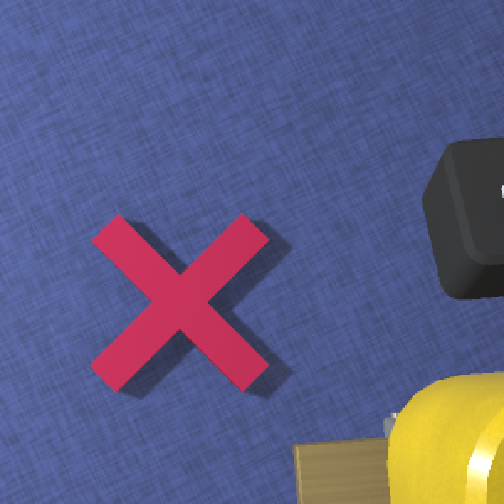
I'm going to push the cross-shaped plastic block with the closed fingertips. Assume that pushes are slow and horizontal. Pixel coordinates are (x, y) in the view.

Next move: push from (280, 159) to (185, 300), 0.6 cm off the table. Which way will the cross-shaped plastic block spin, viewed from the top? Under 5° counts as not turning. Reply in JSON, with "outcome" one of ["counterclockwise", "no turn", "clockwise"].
{"outcome": "no turn"}
